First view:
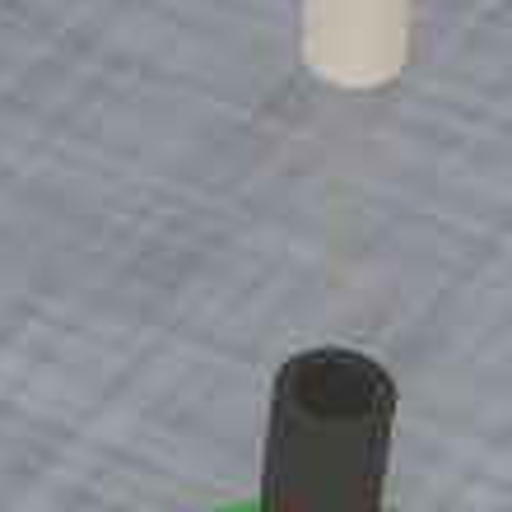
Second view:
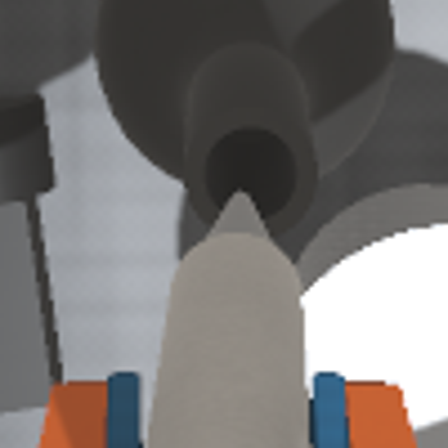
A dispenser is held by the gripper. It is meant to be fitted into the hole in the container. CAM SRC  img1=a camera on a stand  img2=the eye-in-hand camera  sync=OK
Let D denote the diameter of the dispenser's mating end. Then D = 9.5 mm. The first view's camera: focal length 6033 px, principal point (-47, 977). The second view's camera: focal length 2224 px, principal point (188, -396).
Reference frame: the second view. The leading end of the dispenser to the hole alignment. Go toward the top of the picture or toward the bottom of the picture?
down

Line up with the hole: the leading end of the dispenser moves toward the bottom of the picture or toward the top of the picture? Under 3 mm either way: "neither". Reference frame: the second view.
neither

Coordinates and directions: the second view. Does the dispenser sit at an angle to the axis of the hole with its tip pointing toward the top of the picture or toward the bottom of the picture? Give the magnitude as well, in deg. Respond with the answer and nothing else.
down, 1.7°

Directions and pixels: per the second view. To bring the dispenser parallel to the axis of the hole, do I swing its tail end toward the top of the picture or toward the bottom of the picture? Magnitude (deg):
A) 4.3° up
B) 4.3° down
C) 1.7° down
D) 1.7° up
C

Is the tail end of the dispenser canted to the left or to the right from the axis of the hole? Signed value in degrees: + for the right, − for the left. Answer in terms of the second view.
-1.1

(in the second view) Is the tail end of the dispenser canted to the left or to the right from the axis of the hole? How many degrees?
left, 1.1°
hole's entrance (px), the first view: (334, 390)
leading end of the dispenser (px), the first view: (333, 291)
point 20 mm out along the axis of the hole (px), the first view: (352, 259)
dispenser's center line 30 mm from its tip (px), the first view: (350, 85)
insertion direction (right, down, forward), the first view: [-0.05, 0.66, 0.75]
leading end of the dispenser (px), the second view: (241, 200)
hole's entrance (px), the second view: (250, 174)
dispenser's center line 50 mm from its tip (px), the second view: (233, 357)
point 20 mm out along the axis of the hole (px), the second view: (252, 227)
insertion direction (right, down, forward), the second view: [0.02, 0.00, 1.00]
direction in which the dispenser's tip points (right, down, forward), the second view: [0.04, 0.03, 1.00]
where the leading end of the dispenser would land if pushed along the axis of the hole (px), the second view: (240, 162)
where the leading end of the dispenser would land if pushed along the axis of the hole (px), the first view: (320, 390)
